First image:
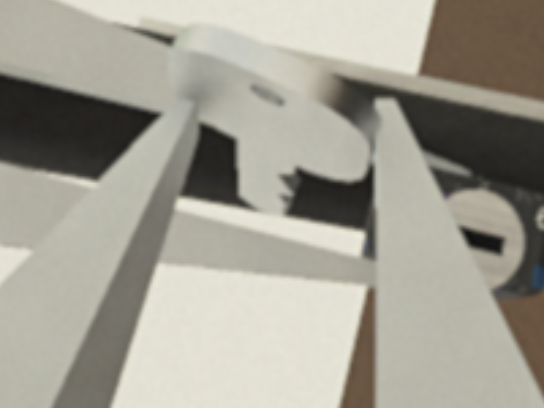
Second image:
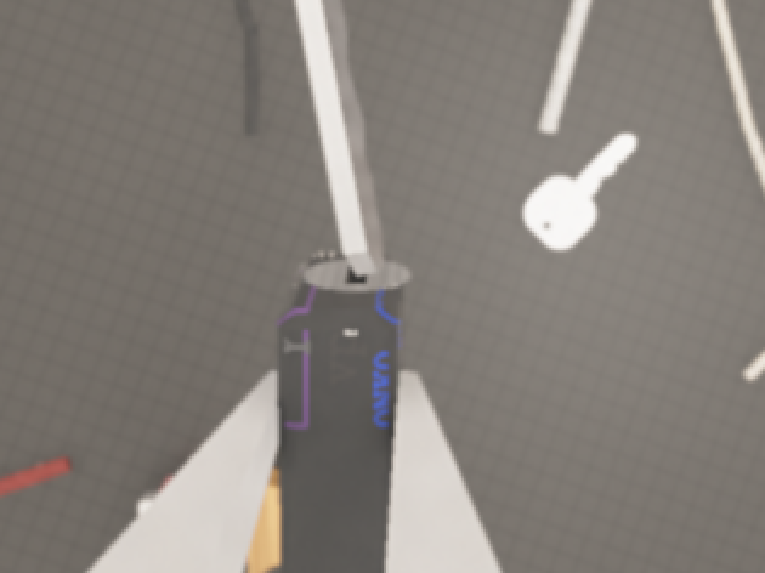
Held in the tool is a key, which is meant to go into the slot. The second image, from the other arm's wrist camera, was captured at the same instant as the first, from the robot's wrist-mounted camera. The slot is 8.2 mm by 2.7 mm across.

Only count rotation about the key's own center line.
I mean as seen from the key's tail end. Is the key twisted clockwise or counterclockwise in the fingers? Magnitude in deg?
clockwise, 23°
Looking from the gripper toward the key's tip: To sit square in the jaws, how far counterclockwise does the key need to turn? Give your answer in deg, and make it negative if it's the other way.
23
